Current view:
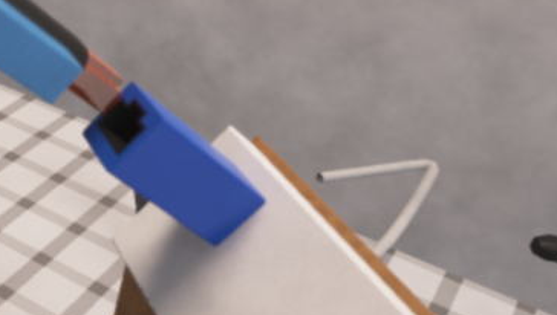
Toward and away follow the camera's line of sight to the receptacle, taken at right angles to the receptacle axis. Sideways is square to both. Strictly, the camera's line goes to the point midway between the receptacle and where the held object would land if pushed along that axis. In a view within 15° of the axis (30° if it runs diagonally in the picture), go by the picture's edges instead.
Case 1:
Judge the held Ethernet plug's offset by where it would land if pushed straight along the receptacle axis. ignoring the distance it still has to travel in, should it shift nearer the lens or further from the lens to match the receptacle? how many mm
nearer the lens, 12.1 mm
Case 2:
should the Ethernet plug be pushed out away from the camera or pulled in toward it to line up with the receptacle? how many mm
pulled in toward the camera, 12.1 mm
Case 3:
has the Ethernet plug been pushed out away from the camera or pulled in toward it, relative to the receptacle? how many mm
pushed out away from the camera, 12.1 mm
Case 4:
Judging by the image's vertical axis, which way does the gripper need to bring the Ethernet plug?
Down
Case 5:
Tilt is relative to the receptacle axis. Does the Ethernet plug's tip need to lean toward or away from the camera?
It needs to lean toward the camera.
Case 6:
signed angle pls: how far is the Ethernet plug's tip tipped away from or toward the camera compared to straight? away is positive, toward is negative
+5°
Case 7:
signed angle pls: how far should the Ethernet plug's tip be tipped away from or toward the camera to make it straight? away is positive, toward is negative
-5°
